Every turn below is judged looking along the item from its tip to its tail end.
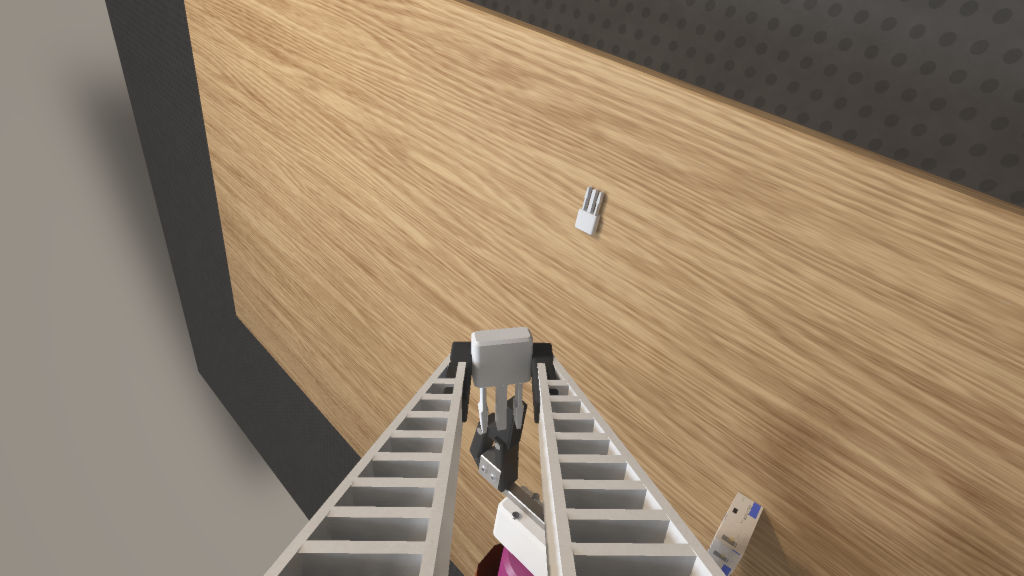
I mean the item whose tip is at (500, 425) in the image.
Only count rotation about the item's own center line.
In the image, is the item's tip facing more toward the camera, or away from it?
away

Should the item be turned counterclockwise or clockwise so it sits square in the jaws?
counterclockwise
